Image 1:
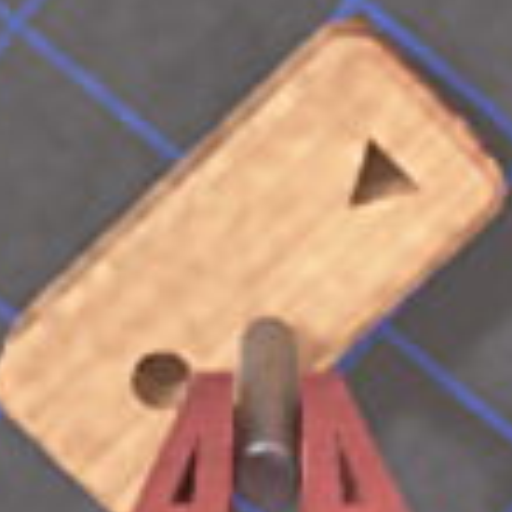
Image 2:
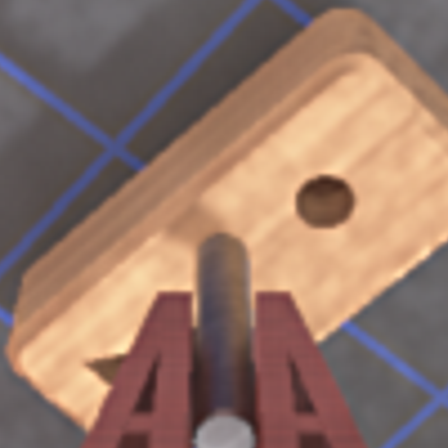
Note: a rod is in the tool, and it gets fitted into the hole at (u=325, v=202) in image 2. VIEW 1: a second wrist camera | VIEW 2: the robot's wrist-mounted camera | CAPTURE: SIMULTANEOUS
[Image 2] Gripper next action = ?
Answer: Shift the rod 11.8 mm right and 4.5 mm to the near side. Then slide it straight in.
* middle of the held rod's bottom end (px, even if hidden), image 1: [268, 341]
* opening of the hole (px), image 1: [162, 380]
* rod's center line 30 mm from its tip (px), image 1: [267, 461]
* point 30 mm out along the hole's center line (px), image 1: [141, 503]
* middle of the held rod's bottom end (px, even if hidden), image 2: [222, 255]
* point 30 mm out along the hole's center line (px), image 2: [345, 356]
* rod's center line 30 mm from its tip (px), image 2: [224, 417]
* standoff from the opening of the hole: 2.5 mm
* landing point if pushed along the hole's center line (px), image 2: [222, 244]
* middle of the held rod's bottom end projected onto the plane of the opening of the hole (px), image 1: [268, 333]
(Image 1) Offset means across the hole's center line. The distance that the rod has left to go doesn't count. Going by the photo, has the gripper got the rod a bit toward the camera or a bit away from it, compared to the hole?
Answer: A bit toward the camera, 6.4 mm.
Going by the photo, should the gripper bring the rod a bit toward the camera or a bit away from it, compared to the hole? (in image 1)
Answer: A bit away from the camera, 6.4 mm.
